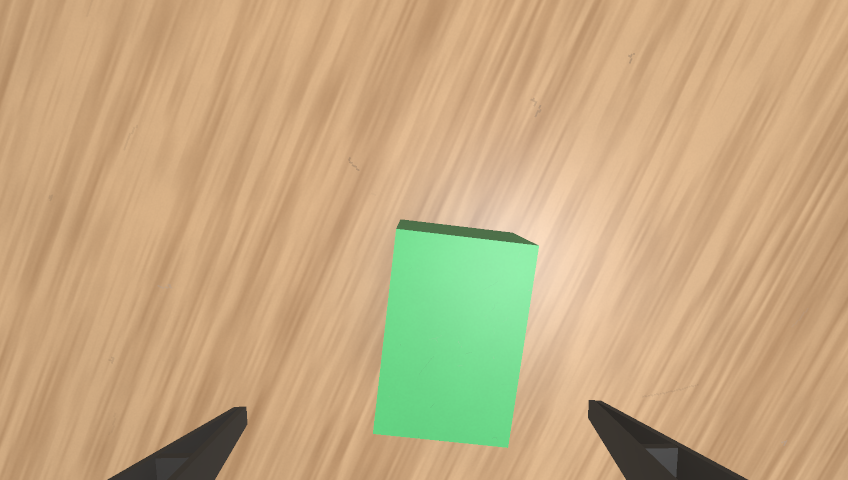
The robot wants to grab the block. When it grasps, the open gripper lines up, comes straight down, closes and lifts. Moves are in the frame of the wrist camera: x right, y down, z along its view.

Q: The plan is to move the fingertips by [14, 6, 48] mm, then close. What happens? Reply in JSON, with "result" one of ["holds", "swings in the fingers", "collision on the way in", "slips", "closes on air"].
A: {"result": "holds"}

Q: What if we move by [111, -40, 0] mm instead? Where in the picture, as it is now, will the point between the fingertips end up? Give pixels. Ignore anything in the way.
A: [810, 270]

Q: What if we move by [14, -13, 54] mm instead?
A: [453, 327]

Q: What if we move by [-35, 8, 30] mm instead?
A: [321, 400]

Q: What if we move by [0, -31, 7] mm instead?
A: [419, 300]

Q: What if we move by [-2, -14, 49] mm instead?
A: [414, 328]

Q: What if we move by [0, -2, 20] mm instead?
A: [419, 382]
